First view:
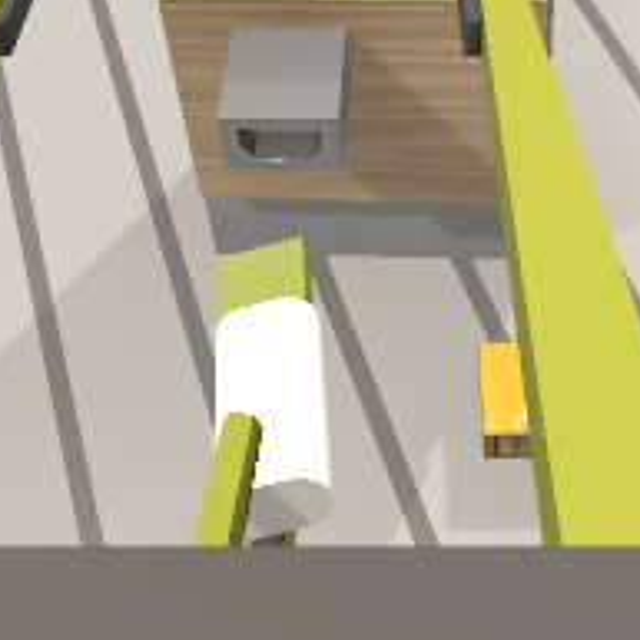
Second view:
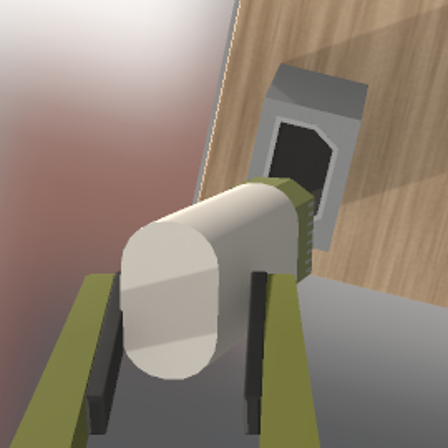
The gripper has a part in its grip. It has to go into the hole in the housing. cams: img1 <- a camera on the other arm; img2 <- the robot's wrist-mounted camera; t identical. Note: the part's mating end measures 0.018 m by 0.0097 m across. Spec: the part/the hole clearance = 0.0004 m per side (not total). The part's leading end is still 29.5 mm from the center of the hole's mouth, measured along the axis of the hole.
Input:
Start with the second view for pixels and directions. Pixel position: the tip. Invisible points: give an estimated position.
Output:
(284, 232)

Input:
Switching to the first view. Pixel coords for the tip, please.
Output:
(266, 263)

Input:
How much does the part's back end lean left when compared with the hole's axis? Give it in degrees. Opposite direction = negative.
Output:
-7

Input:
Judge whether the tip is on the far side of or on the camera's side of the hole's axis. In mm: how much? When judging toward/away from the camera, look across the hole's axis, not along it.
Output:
1 mm to the far side

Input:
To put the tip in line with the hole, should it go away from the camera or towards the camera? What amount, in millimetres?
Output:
1 mm towards

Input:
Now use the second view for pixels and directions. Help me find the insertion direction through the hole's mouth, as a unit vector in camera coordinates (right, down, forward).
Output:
[0.09, -0.34, 0.93]

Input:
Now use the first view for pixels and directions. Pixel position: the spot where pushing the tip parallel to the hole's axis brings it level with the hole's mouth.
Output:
(281, 146)

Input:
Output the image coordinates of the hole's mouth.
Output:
(281, 144)

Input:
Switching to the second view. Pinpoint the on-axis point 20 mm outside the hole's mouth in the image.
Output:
(286, 212)

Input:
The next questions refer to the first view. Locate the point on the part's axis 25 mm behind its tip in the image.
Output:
(269, 360)

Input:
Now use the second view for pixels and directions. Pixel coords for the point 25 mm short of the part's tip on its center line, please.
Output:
(240, 258)

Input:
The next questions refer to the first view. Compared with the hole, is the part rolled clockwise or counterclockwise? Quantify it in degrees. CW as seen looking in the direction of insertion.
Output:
12° counterclockwise

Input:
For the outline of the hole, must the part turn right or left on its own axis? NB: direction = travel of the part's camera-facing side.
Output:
right

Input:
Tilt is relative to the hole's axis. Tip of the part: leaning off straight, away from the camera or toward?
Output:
Away

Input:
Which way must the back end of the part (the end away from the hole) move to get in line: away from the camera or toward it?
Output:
Away from the camera

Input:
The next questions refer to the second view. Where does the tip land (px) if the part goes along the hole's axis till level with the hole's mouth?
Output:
(301, 177)

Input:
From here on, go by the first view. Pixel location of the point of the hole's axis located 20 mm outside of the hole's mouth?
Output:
(271, 221)

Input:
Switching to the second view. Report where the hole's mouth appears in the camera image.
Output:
(297, 176)

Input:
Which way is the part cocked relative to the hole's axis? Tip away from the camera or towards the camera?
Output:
away

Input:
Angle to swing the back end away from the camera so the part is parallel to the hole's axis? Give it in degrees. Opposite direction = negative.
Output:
8
